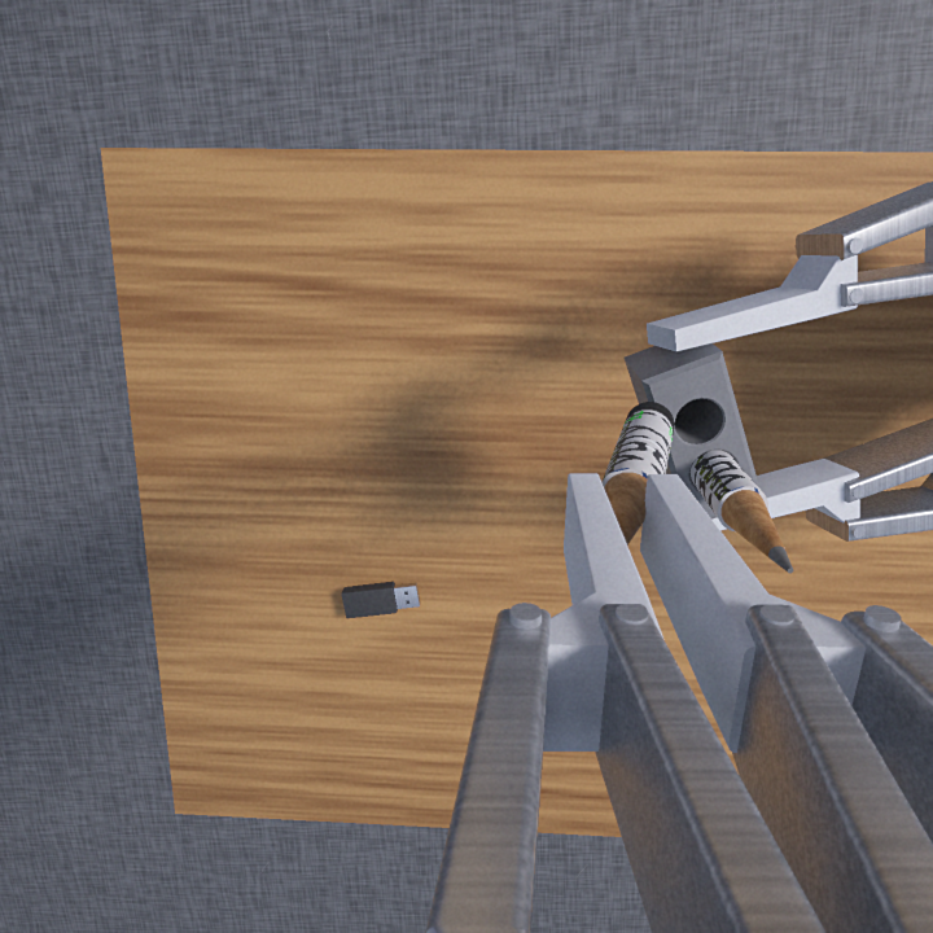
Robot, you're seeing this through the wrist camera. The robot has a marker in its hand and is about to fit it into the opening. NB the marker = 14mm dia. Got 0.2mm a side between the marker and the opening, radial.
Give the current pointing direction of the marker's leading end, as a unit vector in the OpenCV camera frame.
[0.30, -0.36, 0.88]
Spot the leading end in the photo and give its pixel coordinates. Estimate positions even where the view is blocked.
(650, 423)
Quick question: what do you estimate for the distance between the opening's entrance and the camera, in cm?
23.8 cm
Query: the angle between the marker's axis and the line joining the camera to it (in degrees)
19 degrees
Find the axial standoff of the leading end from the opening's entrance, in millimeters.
4.9 mm
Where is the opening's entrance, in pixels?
(699, 422)
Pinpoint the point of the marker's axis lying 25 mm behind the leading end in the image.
(641, 452)
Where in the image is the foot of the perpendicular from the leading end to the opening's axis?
(704, 427)
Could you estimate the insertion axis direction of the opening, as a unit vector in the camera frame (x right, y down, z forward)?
[0.00, -0.38, 0.93]
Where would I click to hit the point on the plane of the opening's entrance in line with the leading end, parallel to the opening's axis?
(646, 418)
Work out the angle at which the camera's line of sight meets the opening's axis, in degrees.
25 degrees
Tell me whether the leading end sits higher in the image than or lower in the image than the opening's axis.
higher
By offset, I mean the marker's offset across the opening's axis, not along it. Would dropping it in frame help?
Yes
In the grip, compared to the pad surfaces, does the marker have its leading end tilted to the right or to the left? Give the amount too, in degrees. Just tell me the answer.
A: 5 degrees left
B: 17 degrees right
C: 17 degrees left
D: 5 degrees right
B
